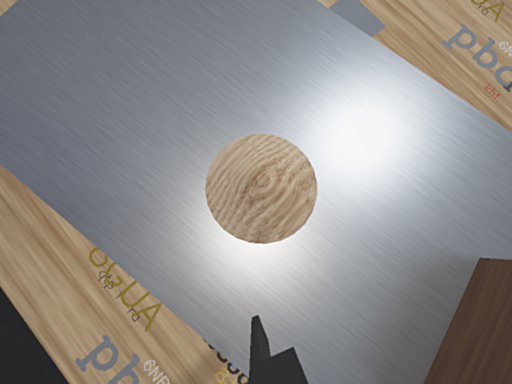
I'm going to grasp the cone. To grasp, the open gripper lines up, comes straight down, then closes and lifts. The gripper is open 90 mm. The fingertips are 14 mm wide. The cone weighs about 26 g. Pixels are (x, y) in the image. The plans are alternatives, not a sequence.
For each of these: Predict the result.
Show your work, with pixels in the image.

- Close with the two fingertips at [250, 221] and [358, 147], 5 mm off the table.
Way in: a finger hits the cone at [244, 213].
Answer: A finger hits the cone on the way in.

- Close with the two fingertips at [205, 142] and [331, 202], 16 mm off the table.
Way in: clear.
The fingers overlap it by 8 mm from their tips.
They meet a corner or a slope.
That's too steep for friction to hold.
Answer: It slips out of the fingers as they lift.
